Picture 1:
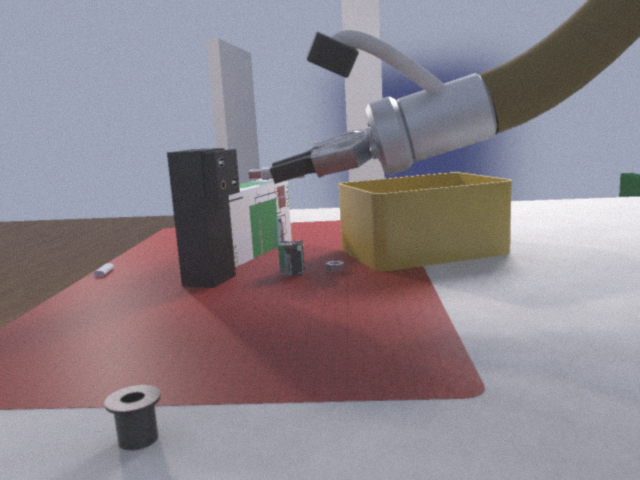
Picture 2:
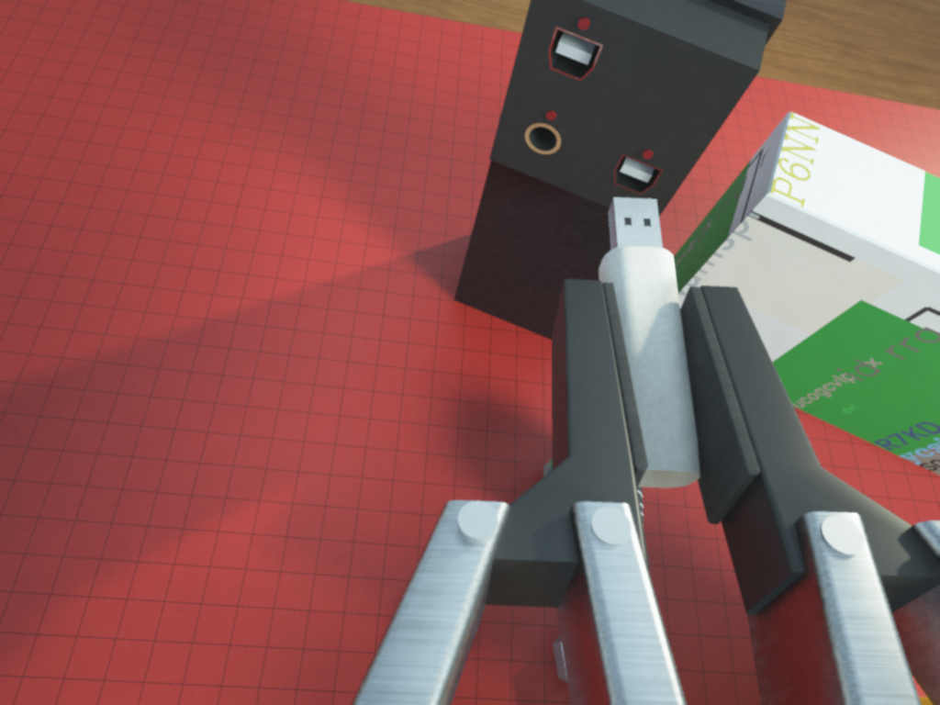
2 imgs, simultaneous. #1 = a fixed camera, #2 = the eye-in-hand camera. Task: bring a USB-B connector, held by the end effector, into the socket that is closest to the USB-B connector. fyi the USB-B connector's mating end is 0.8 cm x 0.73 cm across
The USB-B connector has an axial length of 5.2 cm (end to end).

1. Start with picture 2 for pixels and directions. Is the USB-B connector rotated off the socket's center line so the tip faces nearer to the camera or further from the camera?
Nearer

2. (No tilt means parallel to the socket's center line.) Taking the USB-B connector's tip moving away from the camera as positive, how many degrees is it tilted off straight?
-4°

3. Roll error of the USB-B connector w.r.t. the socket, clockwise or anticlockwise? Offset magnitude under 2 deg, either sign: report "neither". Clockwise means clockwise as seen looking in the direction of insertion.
Anticlockwise

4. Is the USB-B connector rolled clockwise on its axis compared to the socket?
No

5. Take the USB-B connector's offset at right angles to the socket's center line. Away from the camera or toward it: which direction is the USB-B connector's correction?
Away from the camera.

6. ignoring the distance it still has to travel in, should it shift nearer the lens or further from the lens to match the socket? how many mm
further from the lens, 7 mm
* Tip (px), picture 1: (249, 174)
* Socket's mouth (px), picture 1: (234, 182)
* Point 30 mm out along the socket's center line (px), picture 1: (262, 181)
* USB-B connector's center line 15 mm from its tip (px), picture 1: (265, 173)
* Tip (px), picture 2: (629, 209)
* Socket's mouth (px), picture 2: (635, 175)
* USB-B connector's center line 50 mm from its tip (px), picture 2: (655, 466)
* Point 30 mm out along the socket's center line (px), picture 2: (600, 282)
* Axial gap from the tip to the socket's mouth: 17 mm
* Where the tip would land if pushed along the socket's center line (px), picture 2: (648, 151)
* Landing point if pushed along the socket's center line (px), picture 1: (233, 174)

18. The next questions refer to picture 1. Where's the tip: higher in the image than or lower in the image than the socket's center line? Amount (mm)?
Higher, 7 mm

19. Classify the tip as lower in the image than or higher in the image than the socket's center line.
Higher
